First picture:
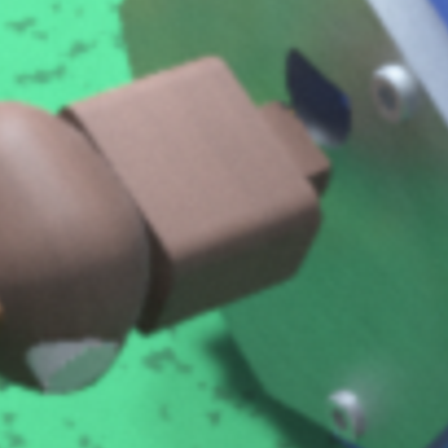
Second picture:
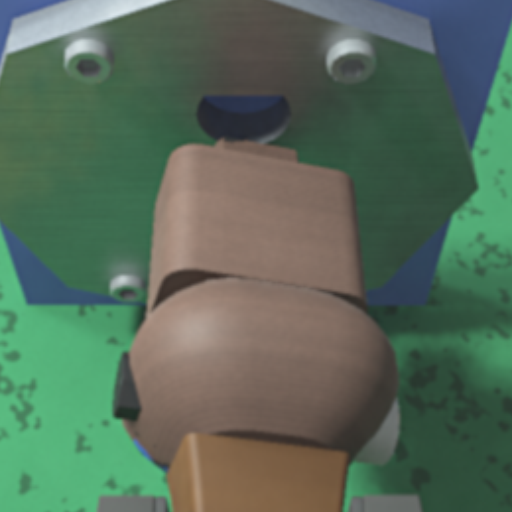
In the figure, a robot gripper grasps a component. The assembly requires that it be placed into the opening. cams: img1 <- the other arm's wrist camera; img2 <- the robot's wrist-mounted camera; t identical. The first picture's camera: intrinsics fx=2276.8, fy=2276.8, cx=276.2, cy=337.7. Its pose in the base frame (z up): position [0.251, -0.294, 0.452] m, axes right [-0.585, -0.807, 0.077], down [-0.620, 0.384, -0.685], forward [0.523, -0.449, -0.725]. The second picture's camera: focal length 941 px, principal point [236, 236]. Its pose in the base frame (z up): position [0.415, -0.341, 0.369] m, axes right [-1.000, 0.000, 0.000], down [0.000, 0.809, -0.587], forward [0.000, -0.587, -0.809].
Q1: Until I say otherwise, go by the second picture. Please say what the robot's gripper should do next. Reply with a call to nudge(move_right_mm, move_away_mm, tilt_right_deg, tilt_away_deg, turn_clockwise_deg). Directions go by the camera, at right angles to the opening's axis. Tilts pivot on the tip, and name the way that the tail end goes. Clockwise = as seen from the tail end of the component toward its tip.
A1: nudge(-1.3, -6.6, 0, 4, -15)
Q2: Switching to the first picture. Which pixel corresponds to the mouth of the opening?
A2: [317, 95]
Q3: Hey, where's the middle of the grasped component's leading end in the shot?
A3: [299, 150]
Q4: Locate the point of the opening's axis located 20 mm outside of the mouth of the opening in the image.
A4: [184, 151]
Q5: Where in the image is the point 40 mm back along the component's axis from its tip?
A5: [26, 251]
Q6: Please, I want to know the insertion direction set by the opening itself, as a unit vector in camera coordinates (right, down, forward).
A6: [0.81, -0.38, 0.45]
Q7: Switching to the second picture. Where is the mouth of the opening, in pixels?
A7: [243, 115]
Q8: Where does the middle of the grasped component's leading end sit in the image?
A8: [253, 160]
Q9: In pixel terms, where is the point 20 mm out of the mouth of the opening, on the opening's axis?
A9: [244, 224]
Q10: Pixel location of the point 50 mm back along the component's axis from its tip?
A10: [257, 469]
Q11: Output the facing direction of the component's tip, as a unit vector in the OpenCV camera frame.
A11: [0.00, -0.77, 0.64]
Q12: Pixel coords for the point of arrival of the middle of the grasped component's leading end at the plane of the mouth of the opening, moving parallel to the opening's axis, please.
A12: [252, 145]
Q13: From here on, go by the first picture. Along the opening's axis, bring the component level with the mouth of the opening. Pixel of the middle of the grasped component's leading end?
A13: [319, 141]
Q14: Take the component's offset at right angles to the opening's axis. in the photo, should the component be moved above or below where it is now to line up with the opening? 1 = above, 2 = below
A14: 1
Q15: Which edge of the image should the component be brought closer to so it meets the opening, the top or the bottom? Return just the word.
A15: top
